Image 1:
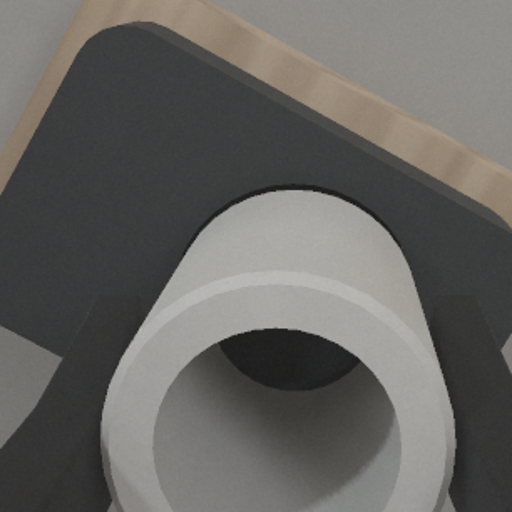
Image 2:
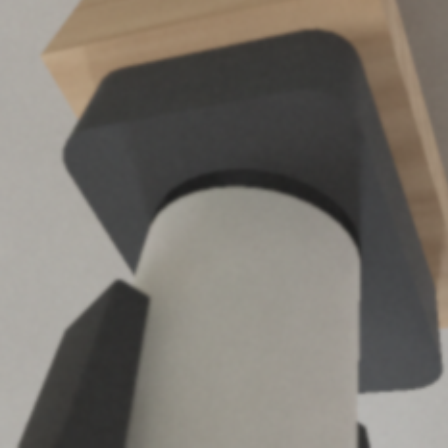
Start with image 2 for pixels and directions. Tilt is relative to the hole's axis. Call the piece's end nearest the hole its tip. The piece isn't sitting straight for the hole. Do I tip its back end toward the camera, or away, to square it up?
Toward
